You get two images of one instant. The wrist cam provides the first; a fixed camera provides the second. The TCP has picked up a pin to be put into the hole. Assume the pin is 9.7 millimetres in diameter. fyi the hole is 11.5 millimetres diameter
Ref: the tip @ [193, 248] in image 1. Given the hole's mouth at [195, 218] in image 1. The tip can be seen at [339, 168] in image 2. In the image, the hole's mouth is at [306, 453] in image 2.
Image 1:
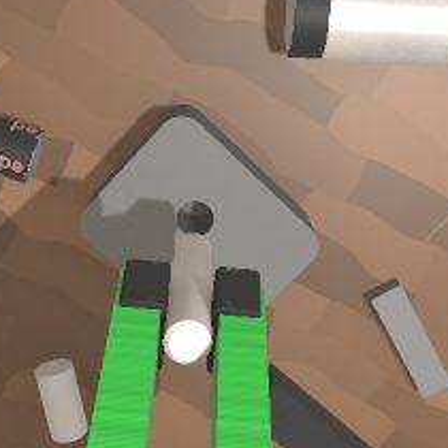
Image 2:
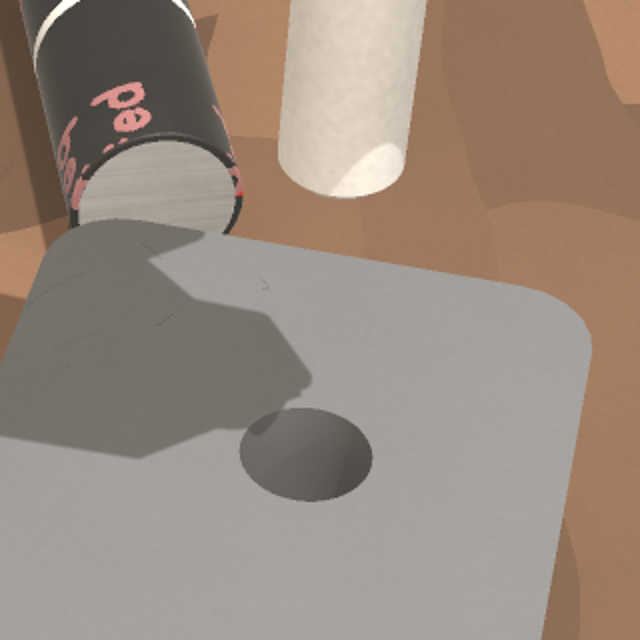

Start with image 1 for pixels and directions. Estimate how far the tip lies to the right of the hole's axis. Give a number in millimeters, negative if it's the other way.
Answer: 0.0

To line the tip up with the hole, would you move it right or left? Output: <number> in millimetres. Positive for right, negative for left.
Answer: 0.0
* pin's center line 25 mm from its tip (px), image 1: [191, 280]
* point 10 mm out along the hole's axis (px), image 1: [194, 228]
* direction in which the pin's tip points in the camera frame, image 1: [-0.04, -0.35, 0.94]
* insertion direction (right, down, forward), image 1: [-0.04, -0.35, 0.93]
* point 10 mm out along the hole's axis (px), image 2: [315, 367]
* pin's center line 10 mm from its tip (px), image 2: [352, 58]
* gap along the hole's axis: 30.3 mm
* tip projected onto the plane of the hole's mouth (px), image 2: [308, 452]
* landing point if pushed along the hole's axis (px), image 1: [195, 218]
